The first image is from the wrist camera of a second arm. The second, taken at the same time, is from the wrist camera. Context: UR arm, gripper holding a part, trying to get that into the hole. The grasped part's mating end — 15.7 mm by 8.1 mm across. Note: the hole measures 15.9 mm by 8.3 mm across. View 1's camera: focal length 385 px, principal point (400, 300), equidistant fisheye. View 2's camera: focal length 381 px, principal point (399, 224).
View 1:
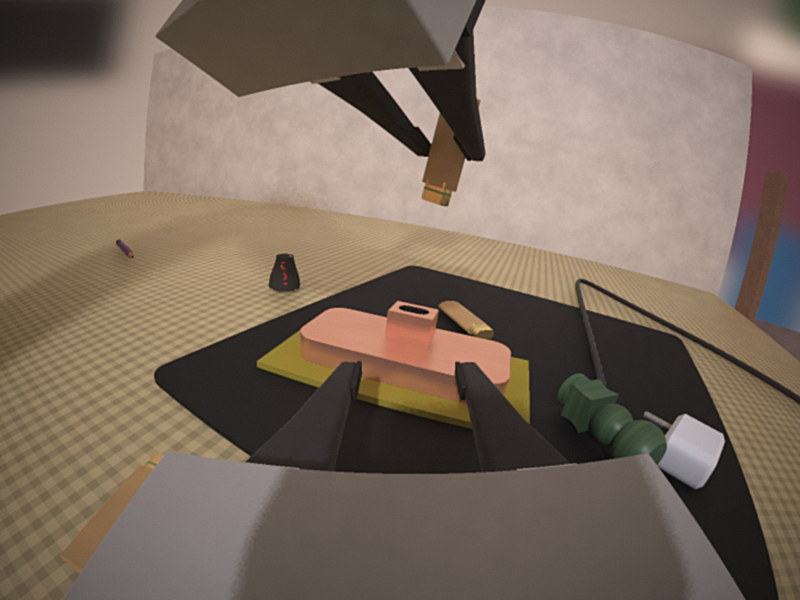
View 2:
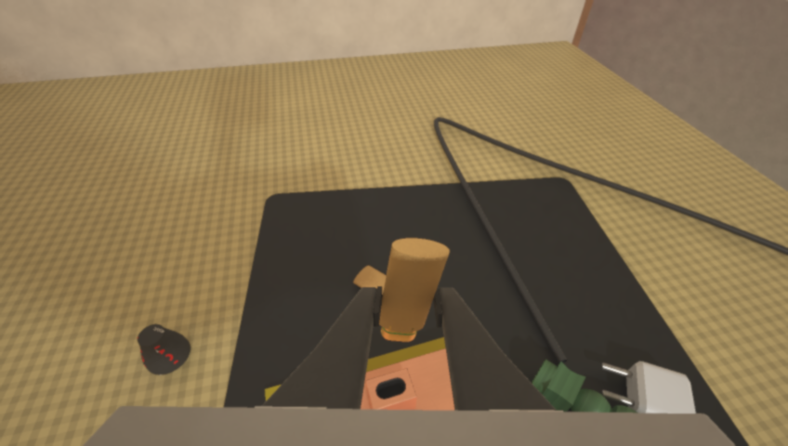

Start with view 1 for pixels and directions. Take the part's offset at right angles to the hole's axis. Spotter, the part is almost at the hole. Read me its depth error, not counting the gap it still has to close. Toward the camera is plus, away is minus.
+0.9 mm

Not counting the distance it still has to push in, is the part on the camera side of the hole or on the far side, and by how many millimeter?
On the camera side, 0.9 mm.

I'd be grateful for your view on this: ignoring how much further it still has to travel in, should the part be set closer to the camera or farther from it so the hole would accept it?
farther

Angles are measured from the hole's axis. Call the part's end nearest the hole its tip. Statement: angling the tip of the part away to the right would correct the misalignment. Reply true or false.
true

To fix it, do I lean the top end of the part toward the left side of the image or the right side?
Left side

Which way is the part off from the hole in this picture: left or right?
right

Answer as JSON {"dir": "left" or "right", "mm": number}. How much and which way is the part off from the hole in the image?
{"dir": "right", "mm": 3.2}

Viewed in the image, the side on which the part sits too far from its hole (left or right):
Right

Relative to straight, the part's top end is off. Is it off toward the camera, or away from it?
toward

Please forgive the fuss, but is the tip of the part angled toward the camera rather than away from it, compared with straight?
No
